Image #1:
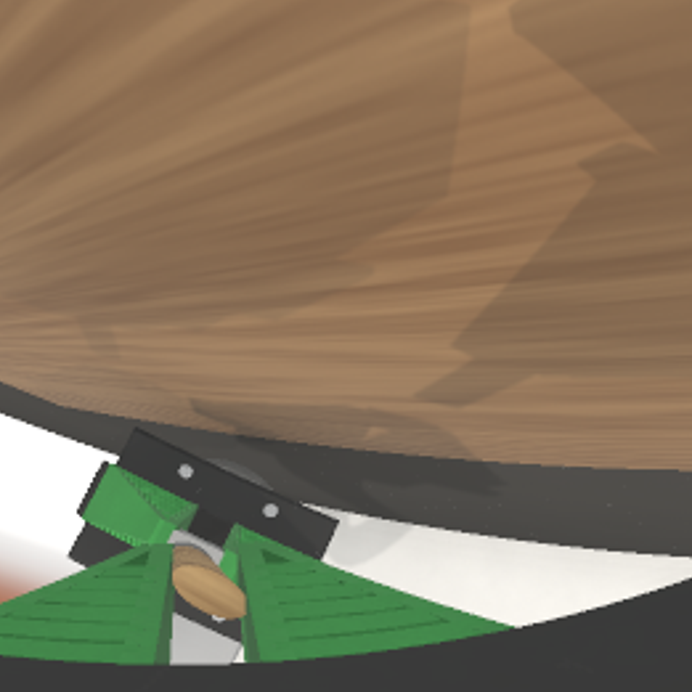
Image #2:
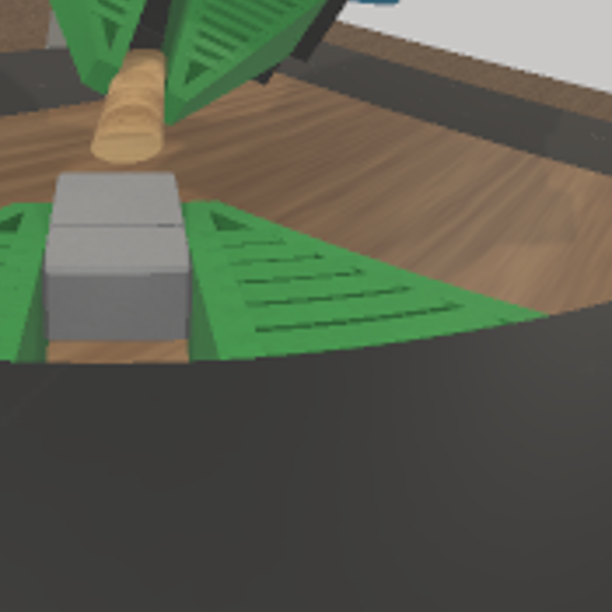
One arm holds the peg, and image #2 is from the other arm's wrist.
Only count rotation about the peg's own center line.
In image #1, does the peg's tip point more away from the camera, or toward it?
Away
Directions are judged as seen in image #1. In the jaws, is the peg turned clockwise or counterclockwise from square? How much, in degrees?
32° clockwise
